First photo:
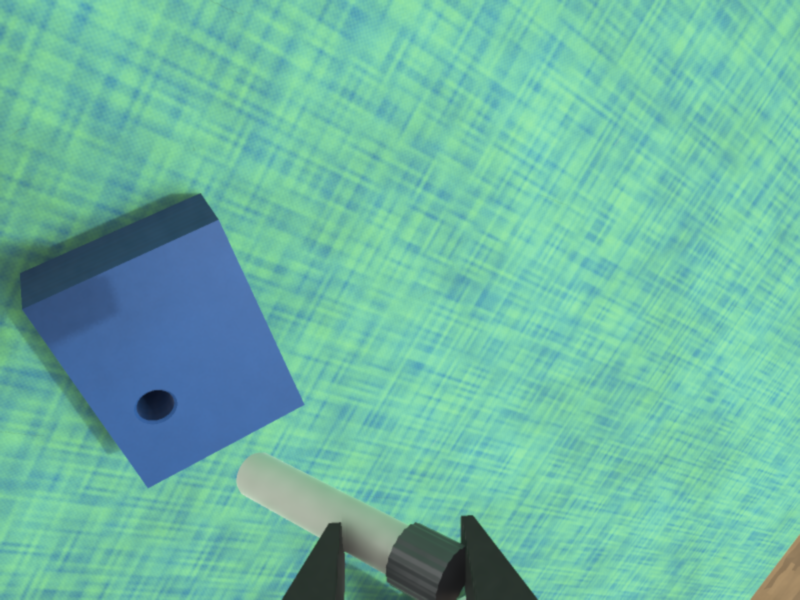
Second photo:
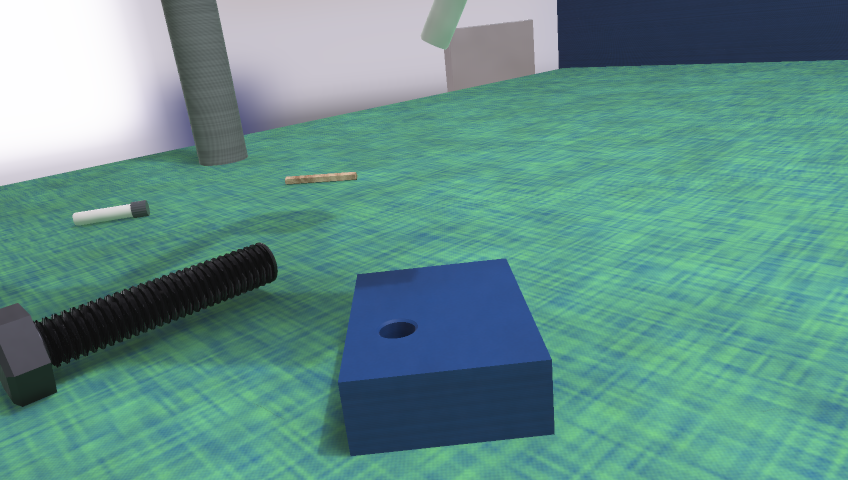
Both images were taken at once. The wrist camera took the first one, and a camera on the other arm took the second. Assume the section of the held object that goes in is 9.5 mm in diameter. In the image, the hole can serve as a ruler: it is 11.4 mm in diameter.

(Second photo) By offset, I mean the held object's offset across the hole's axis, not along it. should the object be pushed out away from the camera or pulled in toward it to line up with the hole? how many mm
pulled in toward the camera, 30.7 mm
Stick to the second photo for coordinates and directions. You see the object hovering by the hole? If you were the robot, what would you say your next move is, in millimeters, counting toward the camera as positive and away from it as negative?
+30.7 mm
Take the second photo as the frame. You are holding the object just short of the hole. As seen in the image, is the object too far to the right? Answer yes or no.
Yes
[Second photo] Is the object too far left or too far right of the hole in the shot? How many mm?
Right, 20.9 mm
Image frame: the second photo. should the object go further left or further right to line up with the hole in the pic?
further left
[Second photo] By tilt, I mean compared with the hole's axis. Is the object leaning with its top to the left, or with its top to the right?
Top to the right
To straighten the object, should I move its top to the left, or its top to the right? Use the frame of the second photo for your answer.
Top to the left
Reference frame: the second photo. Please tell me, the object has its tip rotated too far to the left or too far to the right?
Too far to the left.
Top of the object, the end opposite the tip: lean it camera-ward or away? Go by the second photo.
Away
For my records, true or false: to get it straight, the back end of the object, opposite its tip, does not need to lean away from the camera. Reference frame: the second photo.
False
